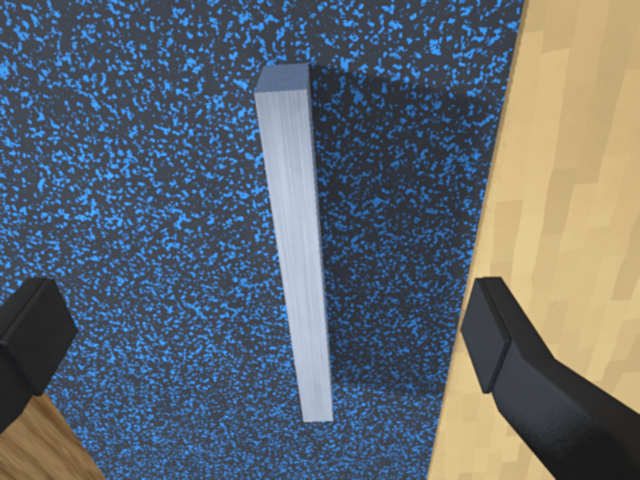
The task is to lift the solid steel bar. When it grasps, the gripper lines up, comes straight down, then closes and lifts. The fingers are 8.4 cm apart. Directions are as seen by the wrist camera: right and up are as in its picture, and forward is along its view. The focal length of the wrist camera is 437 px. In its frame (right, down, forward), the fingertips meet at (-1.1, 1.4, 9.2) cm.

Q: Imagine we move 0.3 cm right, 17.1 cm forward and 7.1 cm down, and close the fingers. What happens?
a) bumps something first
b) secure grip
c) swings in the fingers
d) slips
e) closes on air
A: c
